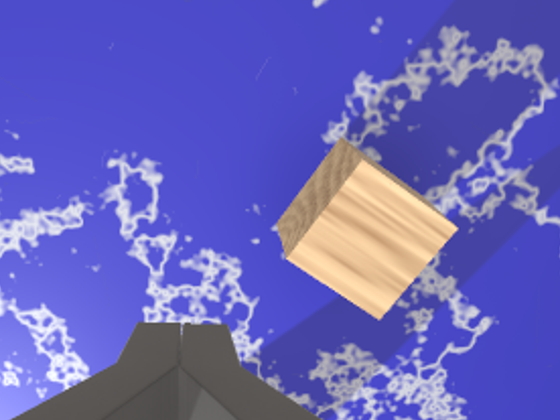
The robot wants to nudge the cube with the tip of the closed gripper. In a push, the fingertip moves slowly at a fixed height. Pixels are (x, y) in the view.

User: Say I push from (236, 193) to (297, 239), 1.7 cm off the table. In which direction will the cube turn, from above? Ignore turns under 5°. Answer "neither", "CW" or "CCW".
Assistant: CCW
